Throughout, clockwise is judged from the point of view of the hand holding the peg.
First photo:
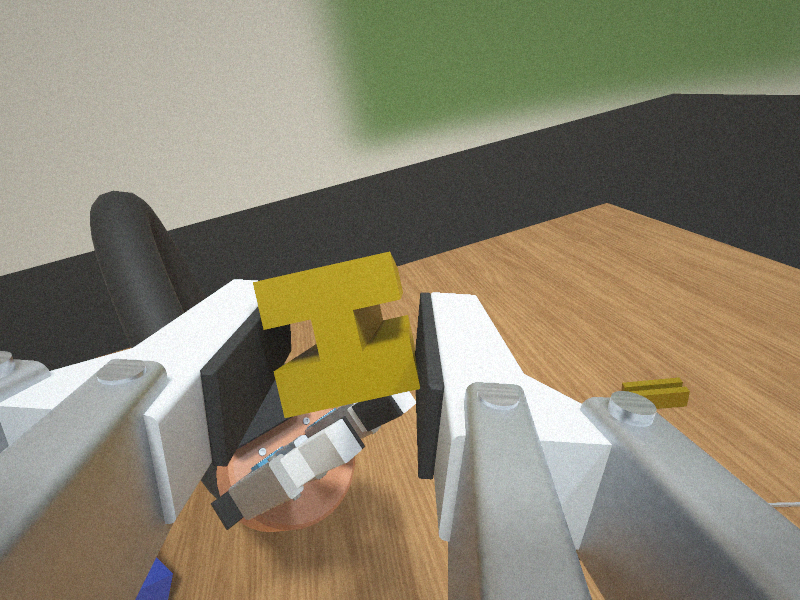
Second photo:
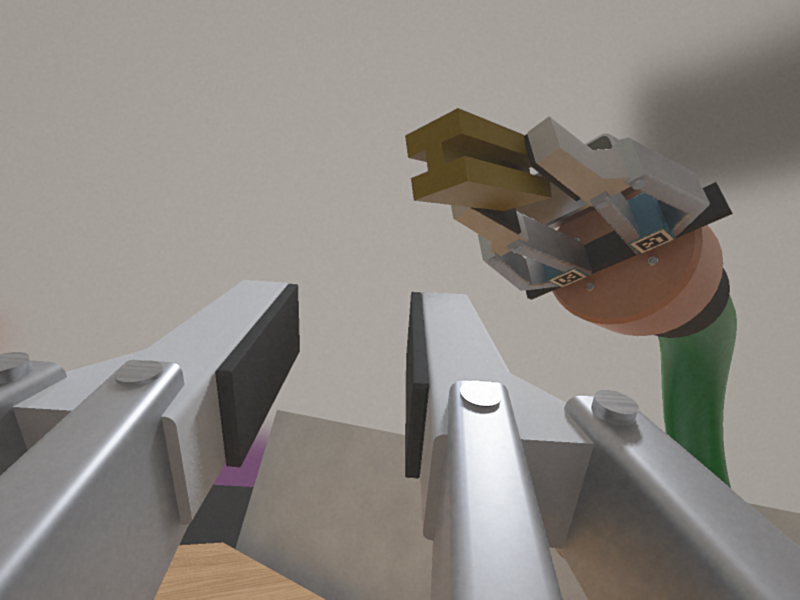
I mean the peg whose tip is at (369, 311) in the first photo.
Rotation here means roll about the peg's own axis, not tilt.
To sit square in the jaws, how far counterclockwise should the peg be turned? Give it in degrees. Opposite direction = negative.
-16
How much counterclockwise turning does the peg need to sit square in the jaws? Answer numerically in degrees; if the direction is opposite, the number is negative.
-16
